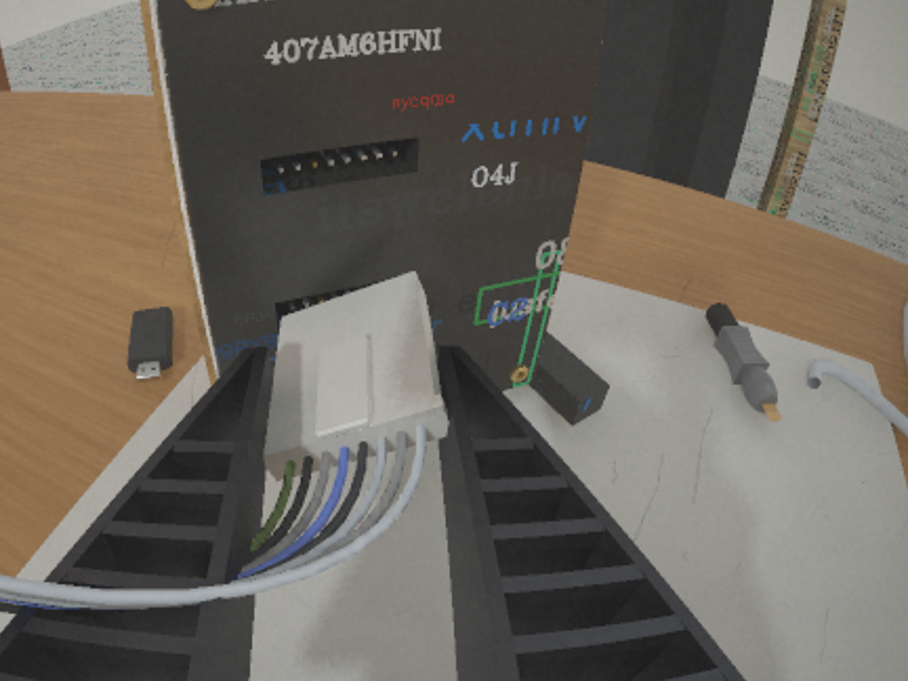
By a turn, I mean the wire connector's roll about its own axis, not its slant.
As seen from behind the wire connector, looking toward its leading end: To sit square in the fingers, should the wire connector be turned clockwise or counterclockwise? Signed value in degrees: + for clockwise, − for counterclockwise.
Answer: 22
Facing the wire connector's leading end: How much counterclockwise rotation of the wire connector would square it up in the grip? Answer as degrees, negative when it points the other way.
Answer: 22
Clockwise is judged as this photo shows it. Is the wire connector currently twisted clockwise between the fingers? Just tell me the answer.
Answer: No
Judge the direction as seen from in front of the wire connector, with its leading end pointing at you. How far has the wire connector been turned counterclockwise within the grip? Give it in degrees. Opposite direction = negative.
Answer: -22
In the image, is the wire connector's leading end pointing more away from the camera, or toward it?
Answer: Away
